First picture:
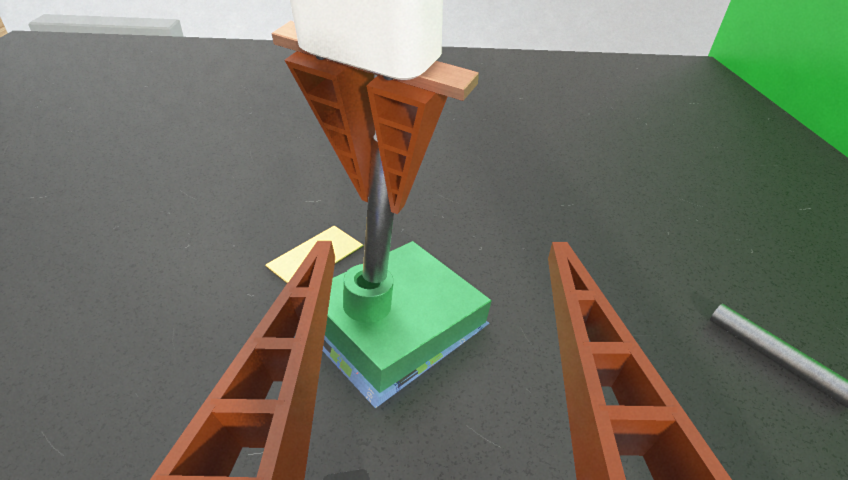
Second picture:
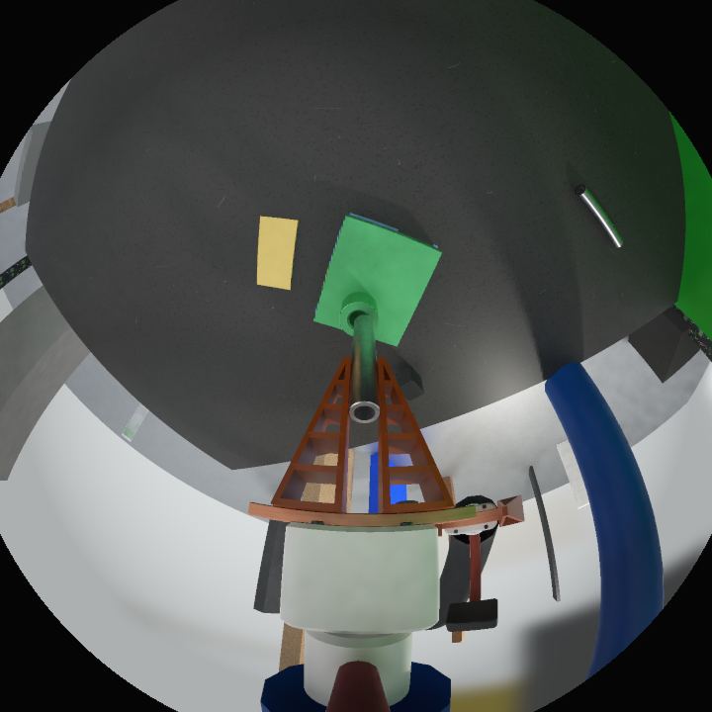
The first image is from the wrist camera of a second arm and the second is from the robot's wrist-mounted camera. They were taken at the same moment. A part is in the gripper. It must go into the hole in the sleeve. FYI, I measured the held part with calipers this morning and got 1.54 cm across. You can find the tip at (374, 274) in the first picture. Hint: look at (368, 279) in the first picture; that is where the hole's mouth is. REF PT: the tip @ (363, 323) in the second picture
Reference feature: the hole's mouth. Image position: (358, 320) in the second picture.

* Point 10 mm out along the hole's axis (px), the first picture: (369, 267)
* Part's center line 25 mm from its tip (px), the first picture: (377, 242)
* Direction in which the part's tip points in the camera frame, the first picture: [-0.13, 0.80, 0.58]
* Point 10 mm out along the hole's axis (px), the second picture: (358, 326)
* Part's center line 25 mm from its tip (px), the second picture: (364, 339)
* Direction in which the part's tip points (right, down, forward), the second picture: [0.02, -0.56, 0.83]
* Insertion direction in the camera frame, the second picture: [0.03, -0.58, 0.82]
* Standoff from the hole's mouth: 5.7 mm
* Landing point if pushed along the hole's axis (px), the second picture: (363, 320)
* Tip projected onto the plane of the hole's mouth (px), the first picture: (374, 281)
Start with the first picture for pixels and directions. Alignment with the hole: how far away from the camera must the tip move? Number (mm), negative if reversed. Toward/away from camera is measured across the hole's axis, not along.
1.9
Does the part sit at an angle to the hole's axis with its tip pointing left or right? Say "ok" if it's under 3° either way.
ok
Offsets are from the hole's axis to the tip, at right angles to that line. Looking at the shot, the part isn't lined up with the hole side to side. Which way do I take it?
Left
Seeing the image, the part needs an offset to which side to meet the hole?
The left
